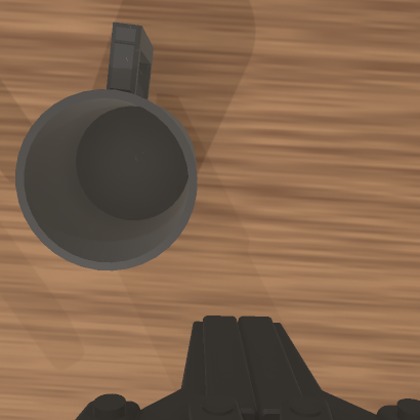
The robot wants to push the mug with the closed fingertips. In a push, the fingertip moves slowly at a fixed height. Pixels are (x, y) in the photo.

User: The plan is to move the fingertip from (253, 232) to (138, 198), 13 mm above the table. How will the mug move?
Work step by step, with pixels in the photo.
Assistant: In the photo, it goes mostly left.
The center of mass is at (125, 157). Projected to the push's height, it's at (132, 154).
The push's line passes below the center of mass.
Pushing left, below the center of mass, turns it clockwise.
Answer: It slides, and turns clockwise by about 50° (seen from above).
